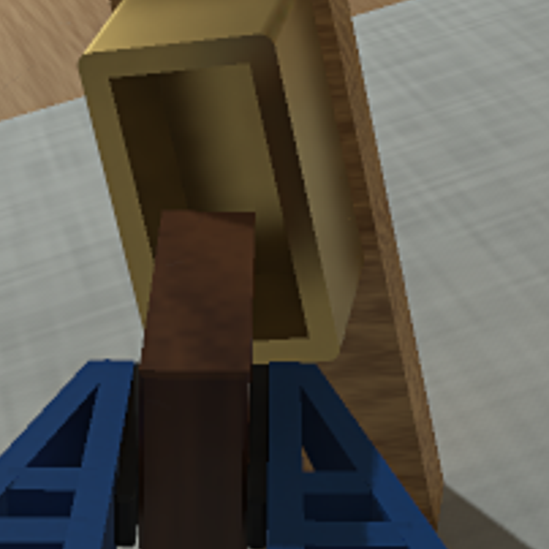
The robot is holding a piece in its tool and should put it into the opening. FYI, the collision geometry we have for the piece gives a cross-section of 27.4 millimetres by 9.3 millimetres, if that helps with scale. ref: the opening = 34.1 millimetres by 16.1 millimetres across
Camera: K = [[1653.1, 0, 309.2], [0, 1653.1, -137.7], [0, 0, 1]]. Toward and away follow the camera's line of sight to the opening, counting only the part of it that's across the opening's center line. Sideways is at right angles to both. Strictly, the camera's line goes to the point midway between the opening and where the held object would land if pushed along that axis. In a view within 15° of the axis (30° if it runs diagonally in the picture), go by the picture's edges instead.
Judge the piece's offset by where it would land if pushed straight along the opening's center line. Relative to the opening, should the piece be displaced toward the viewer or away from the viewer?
Toward the viewer
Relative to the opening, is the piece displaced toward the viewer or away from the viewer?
Away from the viewer
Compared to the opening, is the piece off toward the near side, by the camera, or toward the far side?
Toward the far side, 3 mm.
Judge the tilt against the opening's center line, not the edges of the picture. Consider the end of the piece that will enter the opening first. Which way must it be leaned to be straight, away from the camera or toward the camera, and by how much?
Toward the camera, 6°
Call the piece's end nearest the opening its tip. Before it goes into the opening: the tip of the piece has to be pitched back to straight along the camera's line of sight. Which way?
Toward the lens
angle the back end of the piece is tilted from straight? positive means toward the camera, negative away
+6°
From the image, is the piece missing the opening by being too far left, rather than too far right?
No
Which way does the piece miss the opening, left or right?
right
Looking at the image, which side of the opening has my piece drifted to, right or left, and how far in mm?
Right, 5 mm
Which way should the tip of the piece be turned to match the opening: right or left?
Right
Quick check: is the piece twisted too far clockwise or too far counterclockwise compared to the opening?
clockwise
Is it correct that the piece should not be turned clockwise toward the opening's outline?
Yes
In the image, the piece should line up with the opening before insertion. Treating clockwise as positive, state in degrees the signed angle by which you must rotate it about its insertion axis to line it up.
-12°
